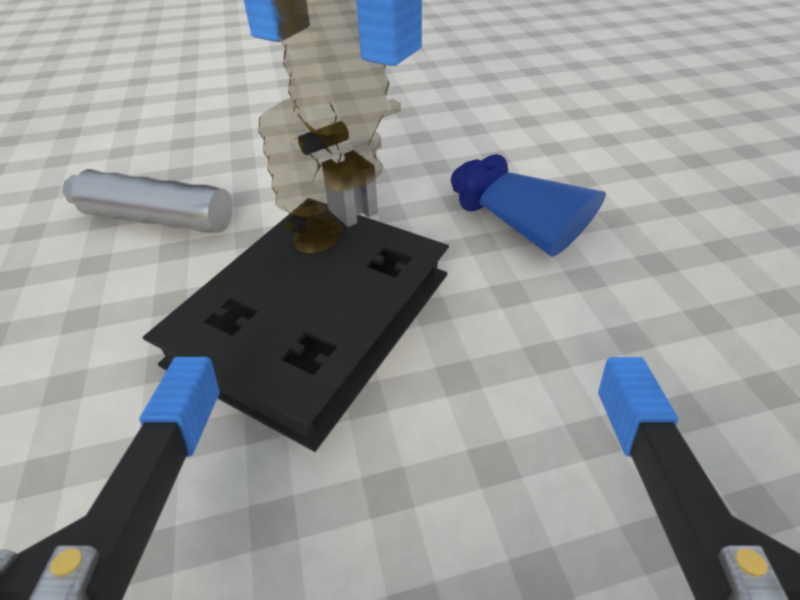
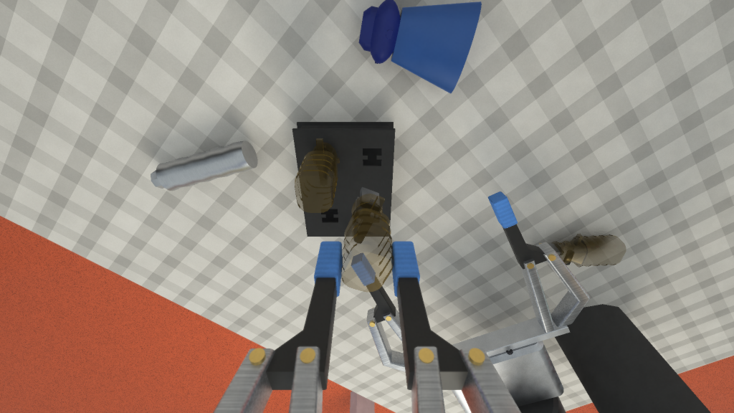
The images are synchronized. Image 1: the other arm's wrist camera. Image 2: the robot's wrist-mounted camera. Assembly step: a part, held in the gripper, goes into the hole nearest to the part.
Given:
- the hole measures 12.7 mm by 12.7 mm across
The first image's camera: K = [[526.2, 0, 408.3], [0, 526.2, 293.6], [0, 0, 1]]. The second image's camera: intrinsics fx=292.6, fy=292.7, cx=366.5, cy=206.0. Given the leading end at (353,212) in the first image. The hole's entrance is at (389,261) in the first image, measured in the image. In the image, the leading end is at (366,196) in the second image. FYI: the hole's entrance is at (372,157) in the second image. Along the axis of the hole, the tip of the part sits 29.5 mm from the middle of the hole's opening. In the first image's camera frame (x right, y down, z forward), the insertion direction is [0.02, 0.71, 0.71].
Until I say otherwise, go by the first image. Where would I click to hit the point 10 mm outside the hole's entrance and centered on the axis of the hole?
(388,240)
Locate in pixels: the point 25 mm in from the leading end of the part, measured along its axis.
(345,139)
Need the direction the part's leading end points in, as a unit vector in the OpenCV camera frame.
[0.02, 0.71, 0.71]
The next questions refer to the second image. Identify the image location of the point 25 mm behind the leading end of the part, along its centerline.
(366,220)
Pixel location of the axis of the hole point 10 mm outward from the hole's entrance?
(372,163)
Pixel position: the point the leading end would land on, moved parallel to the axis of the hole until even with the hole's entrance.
(366,175)
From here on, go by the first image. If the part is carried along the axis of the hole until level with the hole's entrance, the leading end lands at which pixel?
(361,280)
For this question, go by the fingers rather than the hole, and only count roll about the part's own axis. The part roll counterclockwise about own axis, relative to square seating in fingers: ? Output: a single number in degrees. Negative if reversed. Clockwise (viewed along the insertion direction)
-23
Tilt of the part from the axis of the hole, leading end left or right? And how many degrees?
0°
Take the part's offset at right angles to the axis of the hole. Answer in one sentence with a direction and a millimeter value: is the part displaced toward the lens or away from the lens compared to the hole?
It is displaced 8.9 mm toward the lens.
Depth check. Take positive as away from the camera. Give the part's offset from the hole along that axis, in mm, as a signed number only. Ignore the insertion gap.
-8.9
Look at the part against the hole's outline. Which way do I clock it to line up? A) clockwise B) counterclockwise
B
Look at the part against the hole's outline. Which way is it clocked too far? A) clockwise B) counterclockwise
A
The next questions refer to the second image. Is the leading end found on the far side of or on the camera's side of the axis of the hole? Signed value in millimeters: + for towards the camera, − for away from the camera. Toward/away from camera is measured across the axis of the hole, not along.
-13.4
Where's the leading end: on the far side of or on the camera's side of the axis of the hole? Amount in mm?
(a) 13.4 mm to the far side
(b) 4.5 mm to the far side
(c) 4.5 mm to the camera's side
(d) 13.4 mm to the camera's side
a
